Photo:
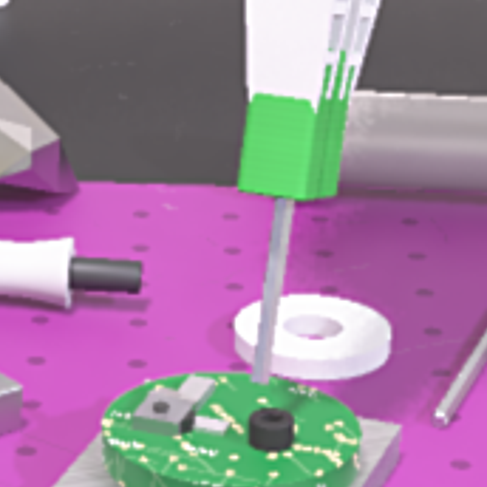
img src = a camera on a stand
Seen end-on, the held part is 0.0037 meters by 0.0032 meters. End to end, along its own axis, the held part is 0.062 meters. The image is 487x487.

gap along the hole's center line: 6 mm
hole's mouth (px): (271, 416)
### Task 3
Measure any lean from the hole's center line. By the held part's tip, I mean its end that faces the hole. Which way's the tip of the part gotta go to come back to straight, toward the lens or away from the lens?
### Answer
Away
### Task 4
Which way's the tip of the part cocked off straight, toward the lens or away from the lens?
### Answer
Toward
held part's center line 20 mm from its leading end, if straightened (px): (265, 283)
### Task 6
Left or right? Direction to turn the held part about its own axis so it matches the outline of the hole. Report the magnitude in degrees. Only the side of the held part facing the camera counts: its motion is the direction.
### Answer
Hard to tell from this view: somewhere between 52° left and 15° right. I'd look again from closer, or from another side.
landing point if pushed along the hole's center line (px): (257, 414)
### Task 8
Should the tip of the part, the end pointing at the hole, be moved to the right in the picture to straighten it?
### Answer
Yes
